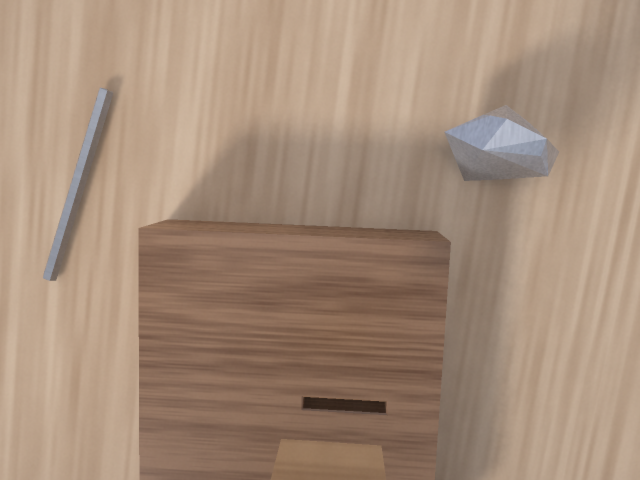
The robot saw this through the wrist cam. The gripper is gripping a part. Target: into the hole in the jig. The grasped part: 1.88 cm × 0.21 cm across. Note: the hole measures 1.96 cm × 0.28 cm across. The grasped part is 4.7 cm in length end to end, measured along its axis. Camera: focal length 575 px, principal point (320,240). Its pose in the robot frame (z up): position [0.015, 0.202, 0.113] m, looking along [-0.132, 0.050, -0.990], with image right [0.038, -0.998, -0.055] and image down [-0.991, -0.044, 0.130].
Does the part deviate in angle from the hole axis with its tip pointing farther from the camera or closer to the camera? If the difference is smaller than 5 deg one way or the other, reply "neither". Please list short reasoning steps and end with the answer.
If it were straight, the part would be seen about 27° from end-on
It's seen about 25° from end-on
Its back end leans 27 - 25 = 2° closer to the camera, so its tip points farther from the camera
Final answer: neither
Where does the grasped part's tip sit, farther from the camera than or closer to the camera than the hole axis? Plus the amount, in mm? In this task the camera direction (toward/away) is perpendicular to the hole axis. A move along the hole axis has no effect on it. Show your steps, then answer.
Tip at (330,447), hole at (344,405)
Gap along the axis ≈ 26.9 mm
Pushed straight in, it lands at (335,391)
Its miss has a component of 13.7 px closer to the camera
Scale that way ≈ 4.07 px/mm
Offset = 13.7 / 4.07 = 3.4 mm
Final answer: 3.4 mm closer
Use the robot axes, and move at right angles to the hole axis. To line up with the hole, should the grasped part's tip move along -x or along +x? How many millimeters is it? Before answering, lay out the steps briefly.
Move right ≈ 2.4 mm, along [-0.01, -1.00, 0.00]
Move farther from the camera ≈ 3.4 mm, along [-1.00, 0.01, 0.00]
x: 2.4 × -0.01 + 3.4 × -1.0 = -3.4 mm
Final answer: 3.4 mm -x
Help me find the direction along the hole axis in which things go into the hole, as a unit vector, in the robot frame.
[0.00, 0.00, -1.00]
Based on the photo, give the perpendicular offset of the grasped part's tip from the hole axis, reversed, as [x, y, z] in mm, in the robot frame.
[-3.4, -2.4, 0.0]
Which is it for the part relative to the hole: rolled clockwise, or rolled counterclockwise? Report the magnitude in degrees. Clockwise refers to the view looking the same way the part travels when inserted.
1 deg clockwise
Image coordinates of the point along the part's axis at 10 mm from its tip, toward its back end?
(329,473)
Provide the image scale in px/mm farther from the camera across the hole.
4.1
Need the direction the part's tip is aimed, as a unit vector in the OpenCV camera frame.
[0.04, -0.09, 0.99]
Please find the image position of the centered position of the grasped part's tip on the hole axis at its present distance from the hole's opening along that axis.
(342,464)
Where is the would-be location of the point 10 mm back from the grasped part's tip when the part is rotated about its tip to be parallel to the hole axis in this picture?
(328,475)
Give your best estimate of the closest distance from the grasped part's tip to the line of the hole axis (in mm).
4.1
